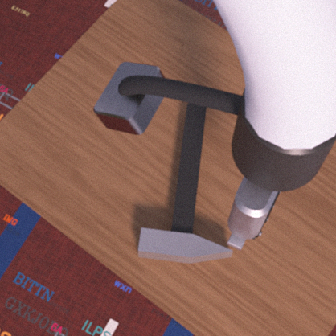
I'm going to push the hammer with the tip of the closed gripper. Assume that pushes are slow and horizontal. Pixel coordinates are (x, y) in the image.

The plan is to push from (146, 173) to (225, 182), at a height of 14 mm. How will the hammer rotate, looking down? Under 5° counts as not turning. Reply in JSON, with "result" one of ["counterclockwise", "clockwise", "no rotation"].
{"result": "clockwise"}
